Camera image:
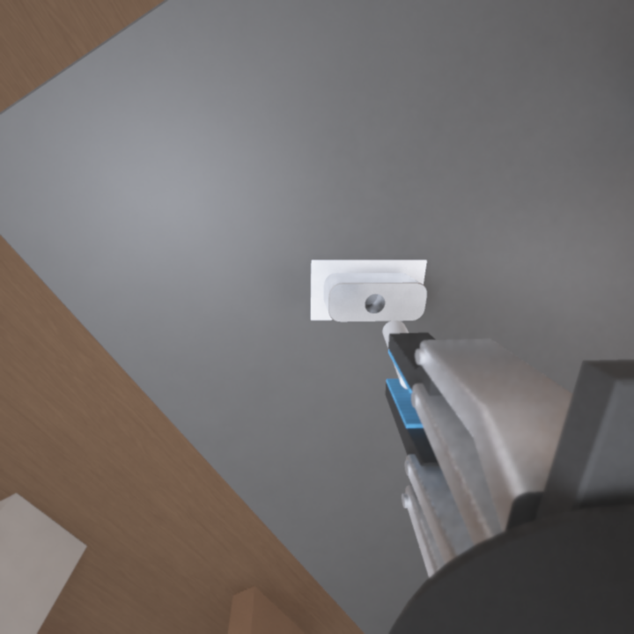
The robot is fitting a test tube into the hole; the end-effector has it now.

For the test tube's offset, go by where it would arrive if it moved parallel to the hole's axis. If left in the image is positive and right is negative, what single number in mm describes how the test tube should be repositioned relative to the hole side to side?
-1.6 mm
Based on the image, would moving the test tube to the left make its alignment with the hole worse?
Yes
